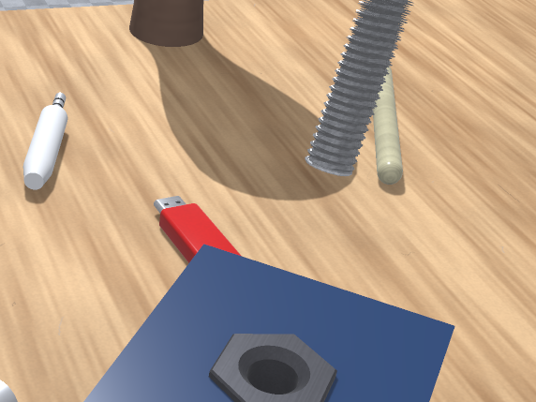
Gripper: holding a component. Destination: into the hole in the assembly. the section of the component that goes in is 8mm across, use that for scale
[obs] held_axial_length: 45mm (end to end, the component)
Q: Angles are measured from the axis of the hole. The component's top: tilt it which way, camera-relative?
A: Toward the camera.

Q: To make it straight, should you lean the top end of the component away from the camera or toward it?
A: toward

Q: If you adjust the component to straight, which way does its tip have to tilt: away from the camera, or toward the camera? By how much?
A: Away from the camera, 16 degrees

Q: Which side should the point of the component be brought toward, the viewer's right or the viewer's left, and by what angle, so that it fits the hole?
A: The viewer's right, 7°

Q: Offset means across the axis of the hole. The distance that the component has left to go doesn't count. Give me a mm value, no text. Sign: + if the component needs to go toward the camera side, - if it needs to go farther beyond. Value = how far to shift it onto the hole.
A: 3.5

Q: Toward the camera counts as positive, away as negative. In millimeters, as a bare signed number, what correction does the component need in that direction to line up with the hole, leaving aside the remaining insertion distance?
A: 3.5

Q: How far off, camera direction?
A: 3.5 mm too far from the camera.

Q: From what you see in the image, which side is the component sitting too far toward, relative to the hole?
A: The right

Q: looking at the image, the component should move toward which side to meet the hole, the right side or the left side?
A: the left side
